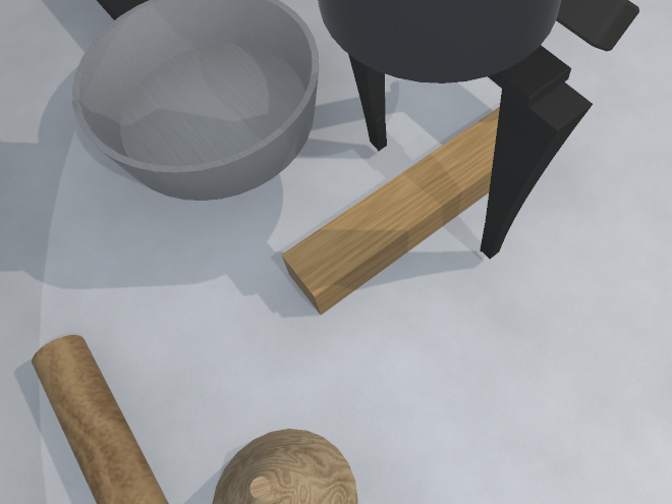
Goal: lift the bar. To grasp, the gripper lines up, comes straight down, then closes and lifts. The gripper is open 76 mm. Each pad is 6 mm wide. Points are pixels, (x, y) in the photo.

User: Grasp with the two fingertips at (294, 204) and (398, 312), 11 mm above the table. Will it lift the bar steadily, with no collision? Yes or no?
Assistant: Yes
